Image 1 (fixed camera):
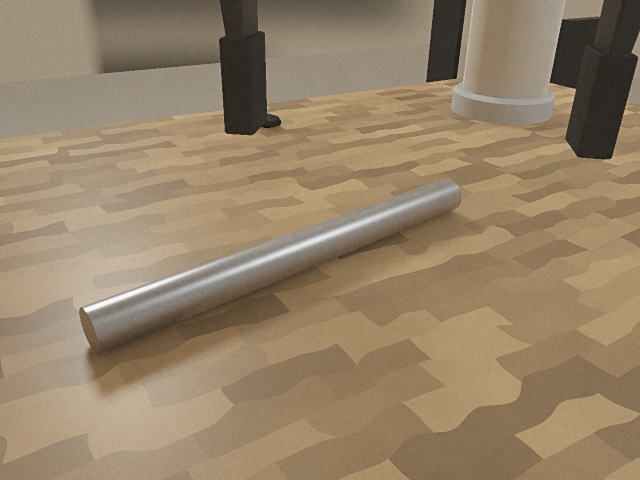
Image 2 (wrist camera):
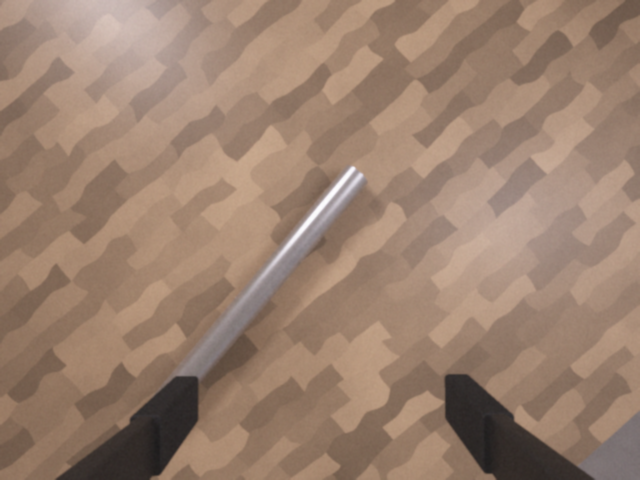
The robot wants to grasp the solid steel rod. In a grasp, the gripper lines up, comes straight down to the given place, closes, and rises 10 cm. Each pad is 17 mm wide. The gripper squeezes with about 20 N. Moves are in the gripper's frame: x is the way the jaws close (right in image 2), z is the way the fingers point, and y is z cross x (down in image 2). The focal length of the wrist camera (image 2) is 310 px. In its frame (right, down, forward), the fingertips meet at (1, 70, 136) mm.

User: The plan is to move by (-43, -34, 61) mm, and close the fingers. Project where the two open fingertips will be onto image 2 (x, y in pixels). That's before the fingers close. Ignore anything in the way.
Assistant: (169, 298) and (338, 297)

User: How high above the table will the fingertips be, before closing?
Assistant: 16 mm

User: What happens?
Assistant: It slips out of the fingers as they lift.

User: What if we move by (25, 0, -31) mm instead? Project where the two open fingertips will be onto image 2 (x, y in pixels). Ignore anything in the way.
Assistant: (237, 443) and (554, 441)
